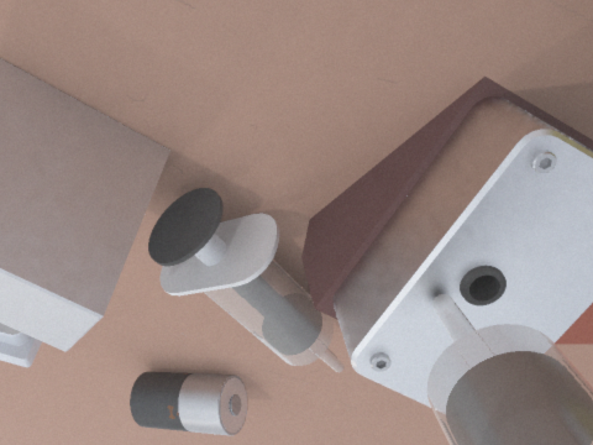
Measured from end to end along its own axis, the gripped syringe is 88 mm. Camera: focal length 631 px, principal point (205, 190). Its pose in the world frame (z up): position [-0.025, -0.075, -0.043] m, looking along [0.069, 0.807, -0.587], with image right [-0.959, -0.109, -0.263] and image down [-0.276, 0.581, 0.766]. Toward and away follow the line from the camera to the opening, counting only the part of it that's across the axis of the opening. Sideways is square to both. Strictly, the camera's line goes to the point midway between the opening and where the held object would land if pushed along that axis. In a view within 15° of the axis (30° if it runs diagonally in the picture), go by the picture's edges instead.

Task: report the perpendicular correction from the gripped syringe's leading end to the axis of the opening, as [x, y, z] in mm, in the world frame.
[-6.6, -3.6, -3.4]
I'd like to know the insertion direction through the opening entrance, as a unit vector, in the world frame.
[0.16, 0.51, -0.85]
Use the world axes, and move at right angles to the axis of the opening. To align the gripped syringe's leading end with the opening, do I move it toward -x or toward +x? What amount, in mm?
-x, 6.6 mm
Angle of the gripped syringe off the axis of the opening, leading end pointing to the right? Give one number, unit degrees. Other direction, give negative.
-2
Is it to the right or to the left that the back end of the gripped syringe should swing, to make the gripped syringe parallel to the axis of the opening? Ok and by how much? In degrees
left, 2°
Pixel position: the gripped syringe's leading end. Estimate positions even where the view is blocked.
(442, 302)
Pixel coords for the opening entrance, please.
(484, 288)
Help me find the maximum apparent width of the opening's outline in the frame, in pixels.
32 px
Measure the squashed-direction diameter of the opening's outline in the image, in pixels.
25 px
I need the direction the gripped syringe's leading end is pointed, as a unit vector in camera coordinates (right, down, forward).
[-0.02, -0.38, 0.92]
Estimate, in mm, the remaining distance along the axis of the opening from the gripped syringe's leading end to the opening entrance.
0.2 mm
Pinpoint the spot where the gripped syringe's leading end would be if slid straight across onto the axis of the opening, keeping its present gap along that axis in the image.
(485, 288)
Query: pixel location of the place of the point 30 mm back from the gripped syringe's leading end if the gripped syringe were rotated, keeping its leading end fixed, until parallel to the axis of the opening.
(509, 415)
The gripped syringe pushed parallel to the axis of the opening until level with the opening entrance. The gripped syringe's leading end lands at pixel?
(442, 302)
